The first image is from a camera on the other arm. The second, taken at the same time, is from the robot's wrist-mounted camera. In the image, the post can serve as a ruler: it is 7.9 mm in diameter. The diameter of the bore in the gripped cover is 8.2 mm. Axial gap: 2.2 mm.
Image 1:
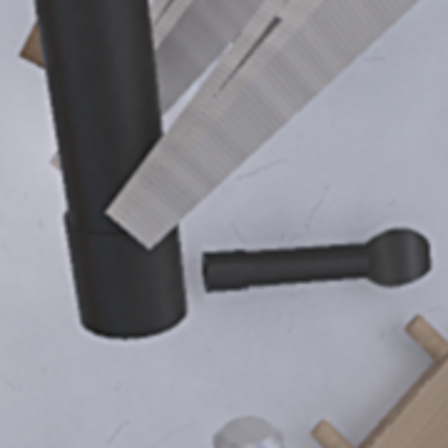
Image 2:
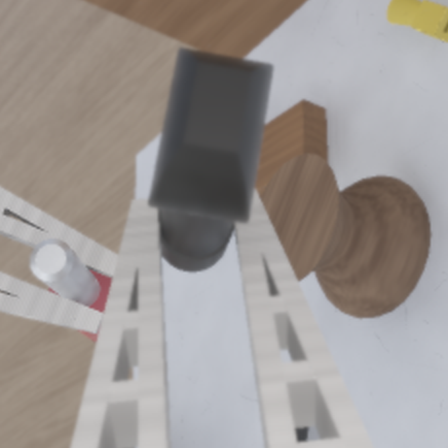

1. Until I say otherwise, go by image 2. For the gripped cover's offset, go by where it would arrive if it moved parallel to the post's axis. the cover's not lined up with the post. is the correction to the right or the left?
to the left
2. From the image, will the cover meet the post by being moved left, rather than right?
Yes
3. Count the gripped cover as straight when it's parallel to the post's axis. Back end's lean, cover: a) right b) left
a
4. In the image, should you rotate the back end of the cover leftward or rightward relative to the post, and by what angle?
Leftward, 3.4°
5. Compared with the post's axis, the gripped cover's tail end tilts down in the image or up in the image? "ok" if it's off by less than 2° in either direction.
ok
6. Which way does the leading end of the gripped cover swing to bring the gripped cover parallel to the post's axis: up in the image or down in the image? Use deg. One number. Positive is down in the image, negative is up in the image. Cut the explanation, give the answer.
0.0
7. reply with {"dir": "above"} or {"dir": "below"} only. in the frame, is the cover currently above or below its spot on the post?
{"dir": "above"}
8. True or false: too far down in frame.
False
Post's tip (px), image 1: (247, 430)
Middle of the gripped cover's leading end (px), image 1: (134, 316)
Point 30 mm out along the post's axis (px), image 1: (233, 170)
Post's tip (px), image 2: (50, 258)
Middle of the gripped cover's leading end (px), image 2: (192, 236)
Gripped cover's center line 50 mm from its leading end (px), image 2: (206, 166)
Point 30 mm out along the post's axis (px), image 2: (17, 226)
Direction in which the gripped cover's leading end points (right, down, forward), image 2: [-0.11, 0.29, 0.95]
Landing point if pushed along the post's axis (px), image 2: (192, 238)
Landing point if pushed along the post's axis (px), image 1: (136, 331)
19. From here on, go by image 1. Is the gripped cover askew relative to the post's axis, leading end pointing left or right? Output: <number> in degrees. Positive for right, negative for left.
+1.1
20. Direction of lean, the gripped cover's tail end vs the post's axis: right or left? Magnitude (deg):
Left, 1.1°
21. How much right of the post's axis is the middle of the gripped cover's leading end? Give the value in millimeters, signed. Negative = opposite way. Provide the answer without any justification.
-11.7
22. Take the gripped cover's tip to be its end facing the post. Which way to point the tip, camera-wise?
Away from the camera.
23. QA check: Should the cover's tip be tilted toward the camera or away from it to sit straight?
The tip should be tilted 3.2° away from the camera.
